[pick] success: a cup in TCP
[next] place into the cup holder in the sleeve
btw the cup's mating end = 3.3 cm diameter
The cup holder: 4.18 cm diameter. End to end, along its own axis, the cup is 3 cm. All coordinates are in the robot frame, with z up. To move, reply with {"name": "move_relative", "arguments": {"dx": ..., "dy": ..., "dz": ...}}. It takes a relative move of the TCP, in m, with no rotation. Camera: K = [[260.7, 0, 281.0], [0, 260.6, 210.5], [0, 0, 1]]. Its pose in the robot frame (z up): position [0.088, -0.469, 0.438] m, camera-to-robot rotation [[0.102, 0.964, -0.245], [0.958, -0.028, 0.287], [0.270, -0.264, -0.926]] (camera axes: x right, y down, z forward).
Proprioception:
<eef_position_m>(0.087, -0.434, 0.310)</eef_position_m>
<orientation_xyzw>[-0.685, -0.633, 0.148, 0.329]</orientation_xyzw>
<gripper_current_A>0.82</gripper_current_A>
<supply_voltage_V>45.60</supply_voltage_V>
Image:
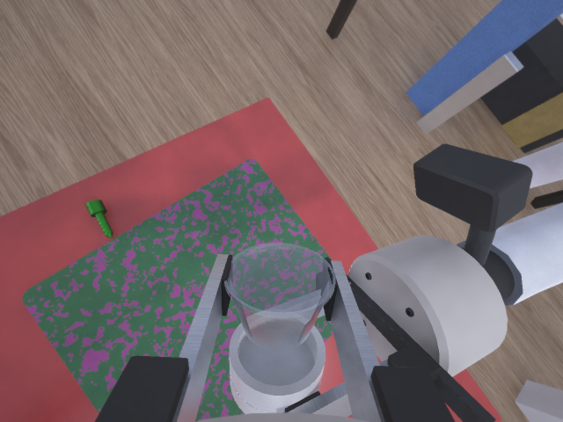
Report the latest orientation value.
[-0.685, -0.633, 0.148, 0.329]
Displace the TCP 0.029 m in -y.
{"name": "move_relative", "arguments": {"dx": 0.000, "dy": -0.029, "dz": 0.000}}
